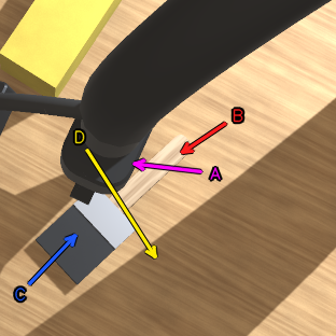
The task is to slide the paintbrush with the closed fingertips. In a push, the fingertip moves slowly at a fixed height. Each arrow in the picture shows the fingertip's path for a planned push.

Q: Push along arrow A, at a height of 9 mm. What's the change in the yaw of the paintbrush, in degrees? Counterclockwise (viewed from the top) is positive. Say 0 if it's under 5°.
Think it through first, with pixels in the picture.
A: The push goes from [200, 171] to [134, 163].
In the picture, it goes mostly left.
The center of mass is at [109, 213].
The push's line passes above the center of mass.
Pushing left, above the center of mass, turns it counterclockwise.
Answer: 21
